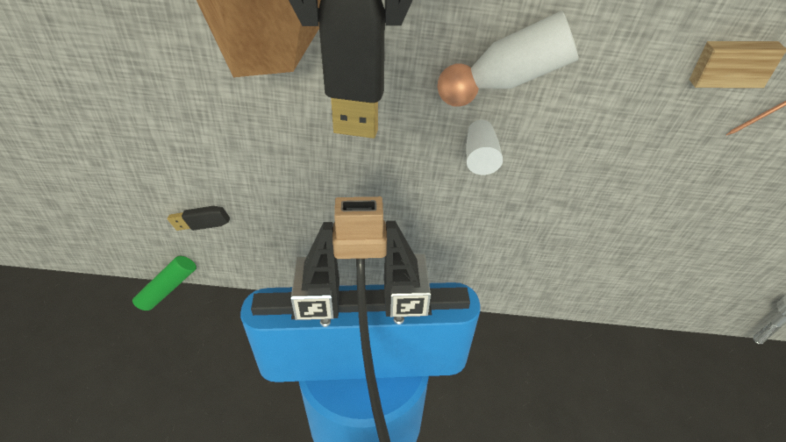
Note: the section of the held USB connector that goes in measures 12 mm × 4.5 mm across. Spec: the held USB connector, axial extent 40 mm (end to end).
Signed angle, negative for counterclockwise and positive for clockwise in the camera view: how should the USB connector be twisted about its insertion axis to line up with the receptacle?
-13.8°

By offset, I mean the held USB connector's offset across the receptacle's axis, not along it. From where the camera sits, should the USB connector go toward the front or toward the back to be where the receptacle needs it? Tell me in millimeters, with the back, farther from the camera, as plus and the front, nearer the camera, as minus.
+20.6 mm

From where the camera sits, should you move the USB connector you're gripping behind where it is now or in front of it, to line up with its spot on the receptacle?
Behind

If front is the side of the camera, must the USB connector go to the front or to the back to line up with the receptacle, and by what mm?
To the back, 20.6 mm.
